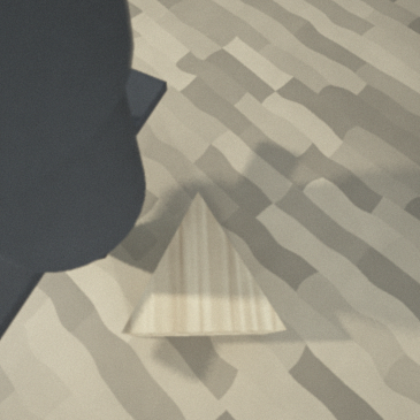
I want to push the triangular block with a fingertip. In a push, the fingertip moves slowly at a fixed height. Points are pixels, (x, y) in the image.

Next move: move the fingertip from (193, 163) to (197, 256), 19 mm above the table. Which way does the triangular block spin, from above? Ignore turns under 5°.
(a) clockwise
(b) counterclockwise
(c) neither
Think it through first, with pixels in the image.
In the image, it goes mostly down.
The center of mass is at (199, 287).
The push's line passes through the center of mass.
Pushing down, through the center of mass, slides it with almost no turn.
Answer: c
